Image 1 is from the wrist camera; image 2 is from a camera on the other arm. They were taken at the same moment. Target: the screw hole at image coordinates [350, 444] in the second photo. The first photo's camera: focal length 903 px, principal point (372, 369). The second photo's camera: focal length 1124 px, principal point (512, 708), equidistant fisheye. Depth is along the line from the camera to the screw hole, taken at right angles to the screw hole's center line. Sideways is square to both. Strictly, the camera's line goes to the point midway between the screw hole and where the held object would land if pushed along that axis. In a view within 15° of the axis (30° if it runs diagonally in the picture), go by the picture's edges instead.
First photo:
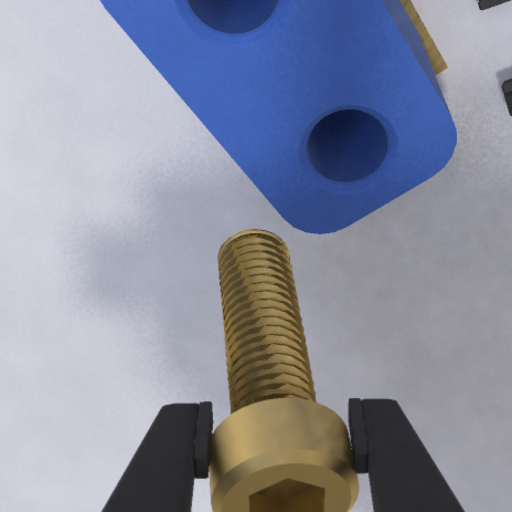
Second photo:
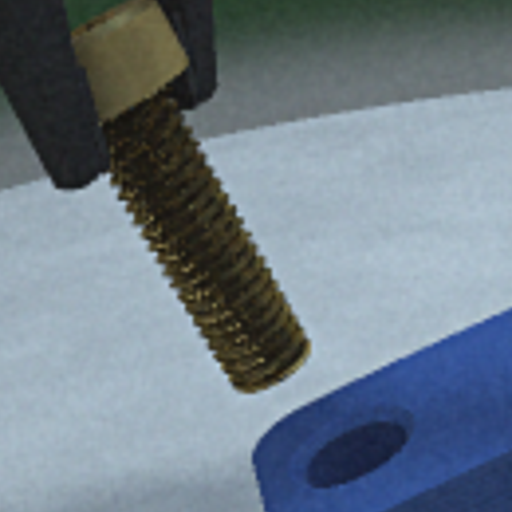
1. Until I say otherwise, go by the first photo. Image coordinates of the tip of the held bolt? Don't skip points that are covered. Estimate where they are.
(253, 256)
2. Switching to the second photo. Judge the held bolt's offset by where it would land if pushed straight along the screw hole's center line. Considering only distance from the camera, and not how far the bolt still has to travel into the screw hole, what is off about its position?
It is too far from the camera
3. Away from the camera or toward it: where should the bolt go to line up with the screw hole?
Toward it
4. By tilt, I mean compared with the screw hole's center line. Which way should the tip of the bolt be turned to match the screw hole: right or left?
Left
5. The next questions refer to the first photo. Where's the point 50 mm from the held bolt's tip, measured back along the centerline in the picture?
(276, 428)
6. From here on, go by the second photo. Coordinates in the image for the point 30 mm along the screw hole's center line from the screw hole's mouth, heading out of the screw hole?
(267, 279)
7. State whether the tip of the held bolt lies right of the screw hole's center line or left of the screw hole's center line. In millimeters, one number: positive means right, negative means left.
-5.4
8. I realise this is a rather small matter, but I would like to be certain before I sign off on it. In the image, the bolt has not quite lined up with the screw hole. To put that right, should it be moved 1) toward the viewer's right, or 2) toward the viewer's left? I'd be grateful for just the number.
1
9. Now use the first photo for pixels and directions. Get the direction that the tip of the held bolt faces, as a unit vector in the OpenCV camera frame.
[-0.17, -0.70, 0.69]
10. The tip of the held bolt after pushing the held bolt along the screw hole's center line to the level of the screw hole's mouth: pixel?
(252, 243)
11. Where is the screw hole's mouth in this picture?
(348, 151)
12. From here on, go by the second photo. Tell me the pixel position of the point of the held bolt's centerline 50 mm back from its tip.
(130, 123)
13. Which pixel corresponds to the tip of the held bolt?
(273, 367)
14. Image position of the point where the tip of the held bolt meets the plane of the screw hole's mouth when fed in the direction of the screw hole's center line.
(285, 390)
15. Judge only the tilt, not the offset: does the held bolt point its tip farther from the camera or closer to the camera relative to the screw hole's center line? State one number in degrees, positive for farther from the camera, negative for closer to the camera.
1
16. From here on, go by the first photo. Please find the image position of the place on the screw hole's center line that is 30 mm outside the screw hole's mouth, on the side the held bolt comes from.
(367, 236)
